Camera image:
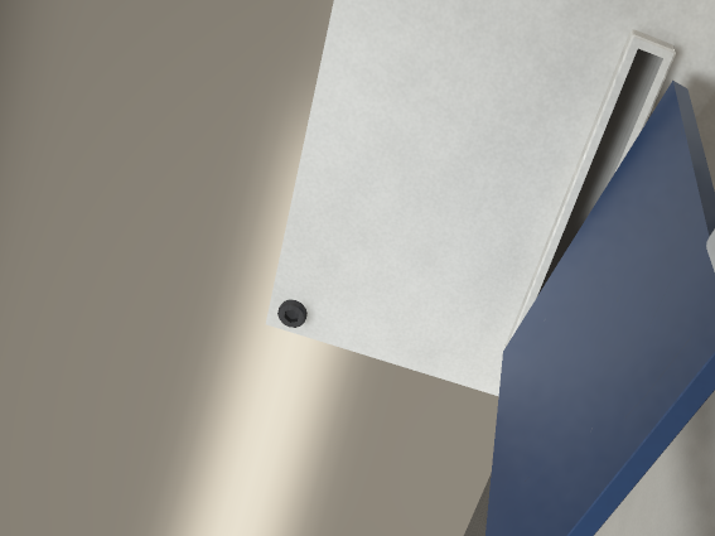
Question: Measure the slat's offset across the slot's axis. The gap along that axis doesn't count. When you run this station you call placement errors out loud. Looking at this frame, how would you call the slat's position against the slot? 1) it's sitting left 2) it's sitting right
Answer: 2
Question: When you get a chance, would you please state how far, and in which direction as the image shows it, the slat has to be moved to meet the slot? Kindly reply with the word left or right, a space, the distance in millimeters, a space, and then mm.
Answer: left 0.9 mm
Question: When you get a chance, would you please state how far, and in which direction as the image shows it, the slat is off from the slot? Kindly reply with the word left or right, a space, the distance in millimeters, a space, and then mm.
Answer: right 0.9 mm
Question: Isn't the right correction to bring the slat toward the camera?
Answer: Yes
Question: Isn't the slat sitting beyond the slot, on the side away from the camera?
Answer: Yes
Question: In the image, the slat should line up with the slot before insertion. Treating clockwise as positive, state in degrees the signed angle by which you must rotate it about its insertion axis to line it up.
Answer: -8.7°
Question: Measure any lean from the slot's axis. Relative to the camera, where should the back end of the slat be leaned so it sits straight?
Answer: Toward the camera
